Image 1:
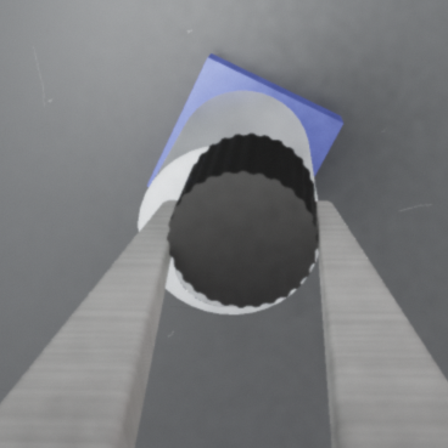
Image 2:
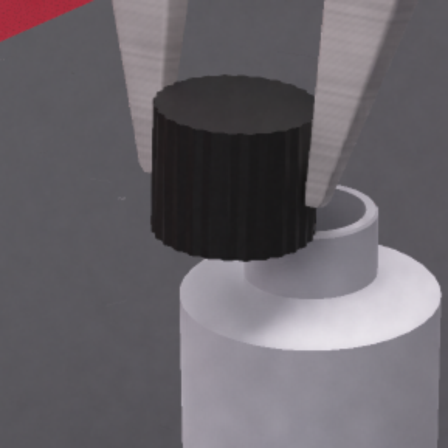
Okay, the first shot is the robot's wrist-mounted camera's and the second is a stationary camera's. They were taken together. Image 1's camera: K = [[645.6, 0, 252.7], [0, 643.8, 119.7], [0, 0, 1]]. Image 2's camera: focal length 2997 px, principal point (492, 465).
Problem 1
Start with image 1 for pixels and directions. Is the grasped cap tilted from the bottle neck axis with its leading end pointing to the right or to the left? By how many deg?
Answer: 1 degree right
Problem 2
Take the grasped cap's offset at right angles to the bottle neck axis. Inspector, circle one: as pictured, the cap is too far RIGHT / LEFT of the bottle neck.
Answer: Right
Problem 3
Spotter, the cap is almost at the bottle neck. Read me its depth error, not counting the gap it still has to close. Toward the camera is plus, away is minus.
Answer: +20.6 mm
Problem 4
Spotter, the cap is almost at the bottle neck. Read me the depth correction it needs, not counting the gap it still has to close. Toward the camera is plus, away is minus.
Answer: -20.6 mm
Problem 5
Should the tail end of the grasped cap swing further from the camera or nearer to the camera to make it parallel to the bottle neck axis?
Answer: nearer
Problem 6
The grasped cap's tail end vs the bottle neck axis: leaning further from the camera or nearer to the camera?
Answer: further
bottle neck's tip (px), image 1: (224, 261)
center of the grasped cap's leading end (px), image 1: (250, 194)
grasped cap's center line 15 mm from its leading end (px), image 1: (245, 219)
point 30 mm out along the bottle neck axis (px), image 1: (212, 324)
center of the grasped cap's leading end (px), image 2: (233, 228)
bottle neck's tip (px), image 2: (310, 208)
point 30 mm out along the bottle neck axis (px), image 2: (310, 68)
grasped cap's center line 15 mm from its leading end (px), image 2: (235, 157)
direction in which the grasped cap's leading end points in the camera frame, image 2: [-0.07, 0.89, 0.46]
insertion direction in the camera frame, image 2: [-0.03, 0.88, 0.48]
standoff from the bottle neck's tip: 2.0 mm
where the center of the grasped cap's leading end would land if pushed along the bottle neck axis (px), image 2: (233, 237)
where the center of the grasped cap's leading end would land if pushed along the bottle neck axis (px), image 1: (250, 191)
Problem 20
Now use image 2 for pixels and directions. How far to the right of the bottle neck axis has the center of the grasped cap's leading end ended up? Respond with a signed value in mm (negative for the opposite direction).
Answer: -15.4
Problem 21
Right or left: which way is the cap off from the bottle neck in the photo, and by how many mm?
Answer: Left, 15.4 mm
